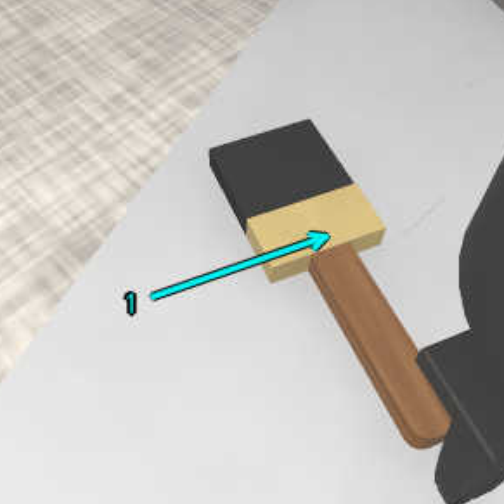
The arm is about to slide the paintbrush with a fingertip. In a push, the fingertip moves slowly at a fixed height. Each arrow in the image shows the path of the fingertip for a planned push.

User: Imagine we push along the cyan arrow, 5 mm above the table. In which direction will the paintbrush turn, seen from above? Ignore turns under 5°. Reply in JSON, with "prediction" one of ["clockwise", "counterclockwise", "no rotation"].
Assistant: {"prediction": "no rotation"}
